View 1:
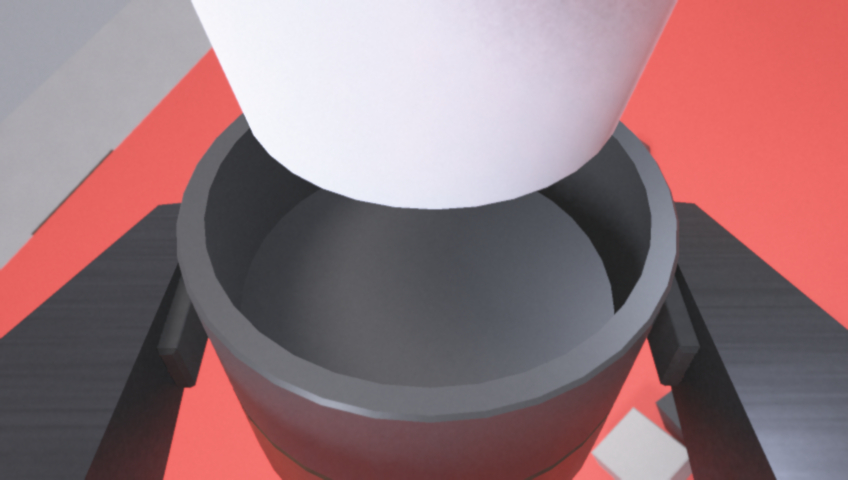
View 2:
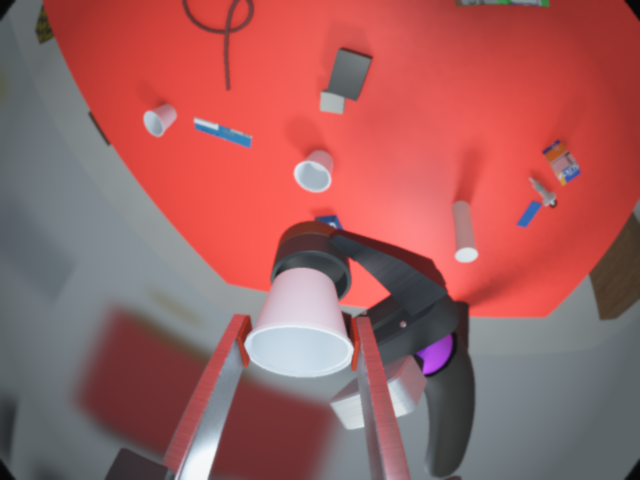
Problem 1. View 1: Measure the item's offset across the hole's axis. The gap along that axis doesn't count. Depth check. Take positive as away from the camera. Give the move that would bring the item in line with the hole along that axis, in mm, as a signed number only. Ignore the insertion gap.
-5.6
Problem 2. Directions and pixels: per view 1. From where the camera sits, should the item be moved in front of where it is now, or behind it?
in front
